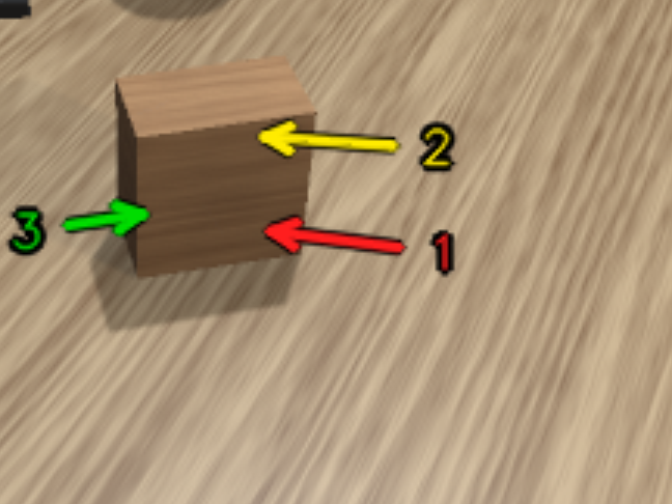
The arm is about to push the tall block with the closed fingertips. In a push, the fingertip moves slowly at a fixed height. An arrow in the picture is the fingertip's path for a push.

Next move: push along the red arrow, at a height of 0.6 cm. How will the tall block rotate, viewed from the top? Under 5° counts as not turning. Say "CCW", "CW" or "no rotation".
no rotation
